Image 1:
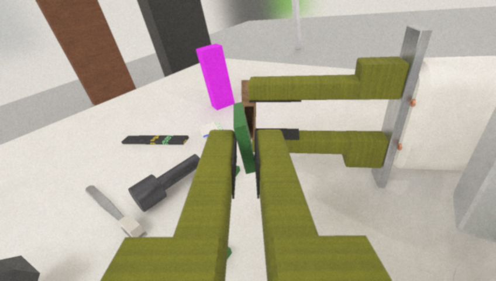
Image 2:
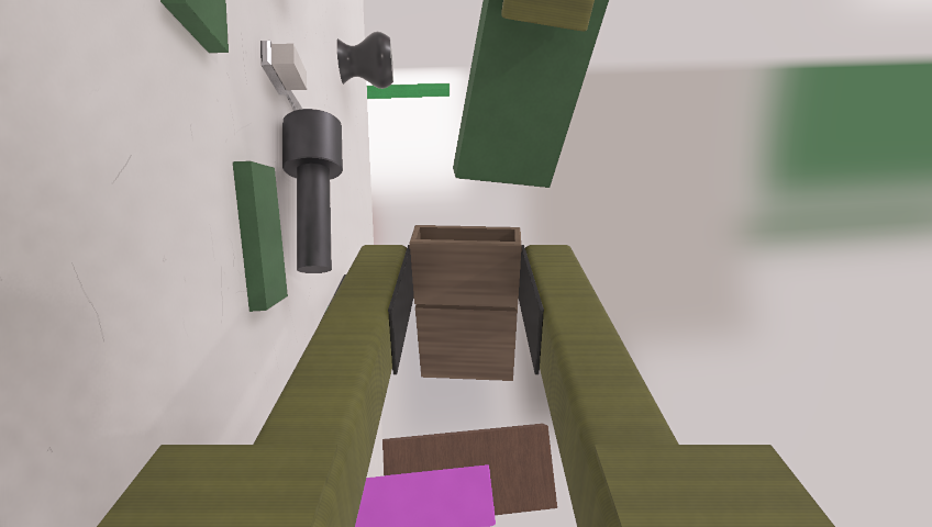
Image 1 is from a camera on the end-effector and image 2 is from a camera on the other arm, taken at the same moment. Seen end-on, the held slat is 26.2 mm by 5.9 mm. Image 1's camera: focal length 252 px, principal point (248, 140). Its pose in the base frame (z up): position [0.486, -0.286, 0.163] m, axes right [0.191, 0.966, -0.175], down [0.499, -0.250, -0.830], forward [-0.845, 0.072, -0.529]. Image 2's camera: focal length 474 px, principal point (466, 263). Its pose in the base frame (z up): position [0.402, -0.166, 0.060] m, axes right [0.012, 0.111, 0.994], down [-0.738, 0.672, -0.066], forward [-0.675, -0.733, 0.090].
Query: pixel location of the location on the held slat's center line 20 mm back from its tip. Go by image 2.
(519, 104)
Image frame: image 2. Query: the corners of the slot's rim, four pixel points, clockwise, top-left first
(419, 227), (514, 229), (515, 241), (416, 239)
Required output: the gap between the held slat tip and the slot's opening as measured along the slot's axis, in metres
0.0144 m
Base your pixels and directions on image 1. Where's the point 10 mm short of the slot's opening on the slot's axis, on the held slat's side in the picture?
(249, 129)
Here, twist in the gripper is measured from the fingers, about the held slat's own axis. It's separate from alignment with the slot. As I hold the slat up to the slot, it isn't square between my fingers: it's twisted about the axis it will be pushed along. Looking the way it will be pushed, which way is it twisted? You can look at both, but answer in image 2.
Counterclockwise
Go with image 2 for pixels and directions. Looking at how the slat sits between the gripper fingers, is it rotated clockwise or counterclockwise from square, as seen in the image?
Counterclockwise
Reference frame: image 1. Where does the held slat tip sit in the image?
(242, 121)
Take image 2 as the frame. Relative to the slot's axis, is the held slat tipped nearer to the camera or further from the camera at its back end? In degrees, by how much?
nearer, 1 degree
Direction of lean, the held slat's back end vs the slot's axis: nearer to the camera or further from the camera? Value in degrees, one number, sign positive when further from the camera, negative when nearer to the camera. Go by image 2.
-1
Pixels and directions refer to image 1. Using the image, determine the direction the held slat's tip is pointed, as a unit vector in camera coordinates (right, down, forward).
[-0.06, -0.36, 0.93]
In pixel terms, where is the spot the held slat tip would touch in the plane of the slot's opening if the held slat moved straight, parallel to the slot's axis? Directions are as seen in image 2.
(499, 225)
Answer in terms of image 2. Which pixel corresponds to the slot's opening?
(466, 234)
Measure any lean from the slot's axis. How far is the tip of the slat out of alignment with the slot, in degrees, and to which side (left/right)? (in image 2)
11 degrees, left
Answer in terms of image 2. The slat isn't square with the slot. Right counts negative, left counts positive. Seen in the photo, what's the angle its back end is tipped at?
-11°
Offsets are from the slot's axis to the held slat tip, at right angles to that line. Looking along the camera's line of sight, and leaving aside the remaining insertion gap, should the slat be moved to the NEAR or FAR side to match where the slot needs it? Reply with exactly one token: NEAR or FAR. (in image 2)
NEAR
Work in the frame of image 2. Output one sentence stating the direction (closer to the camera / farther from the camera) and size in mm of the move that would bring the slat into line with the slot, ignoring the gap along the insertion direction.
Move it 5.1 mm closer to the camera.
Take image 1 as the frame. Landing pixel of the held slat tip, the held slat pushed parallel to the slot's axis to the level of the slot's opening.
(241, 111)
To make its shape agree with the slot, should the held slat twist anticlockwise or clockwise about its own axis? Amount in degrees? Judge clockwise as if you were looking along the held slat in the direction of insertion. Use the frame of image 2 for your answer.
clockwise, 13 degrees
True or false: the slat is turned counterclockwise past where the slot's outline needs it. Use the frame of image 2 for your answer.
True
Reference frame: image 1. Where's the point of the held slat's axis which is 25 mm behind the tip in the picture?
(243, 133)
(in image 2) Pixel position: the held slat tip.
(501, 178)
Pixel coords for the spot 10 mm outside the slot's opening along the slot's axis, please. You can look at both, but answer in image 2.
(465, 201)
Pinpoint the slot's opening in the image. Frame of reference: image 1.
(249, 122)
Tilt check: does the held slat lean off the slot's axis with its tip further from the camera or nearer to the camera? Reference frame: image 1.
further
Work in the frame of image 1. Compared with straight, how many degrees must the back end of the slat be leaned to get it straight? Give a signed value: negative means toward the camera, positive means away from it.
+11°
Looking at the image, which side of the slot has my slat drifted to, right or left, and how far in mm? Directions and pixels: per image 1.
Left, 4.9 mm
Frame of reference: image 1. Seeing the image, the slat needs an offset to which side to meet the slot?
The right
